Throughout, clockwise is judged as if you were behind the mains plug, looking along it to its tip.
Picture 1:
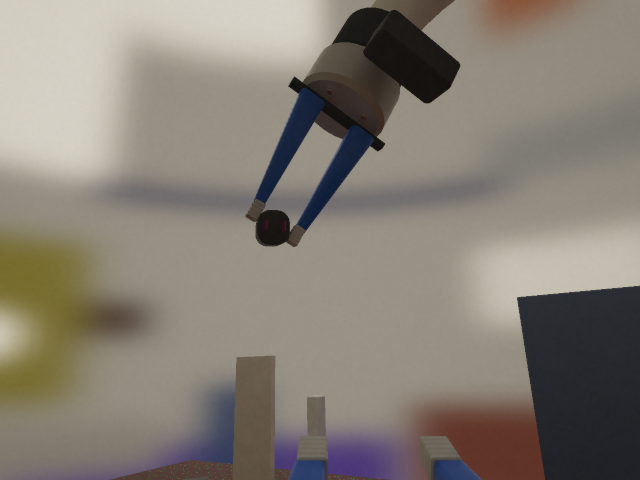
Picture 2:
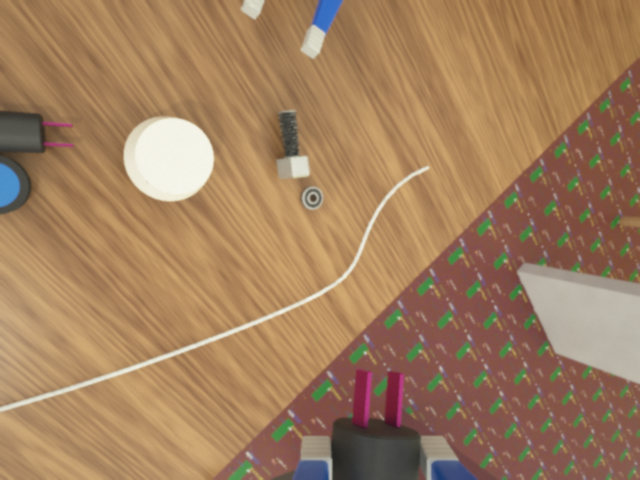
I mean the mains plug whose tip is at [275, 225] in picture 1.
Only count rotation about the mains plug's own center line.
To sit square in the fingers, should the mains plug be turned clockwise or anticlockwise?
Anticlockwise
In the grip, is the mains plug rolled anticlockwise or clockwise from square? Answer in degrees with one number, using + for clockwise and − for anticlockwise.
+30
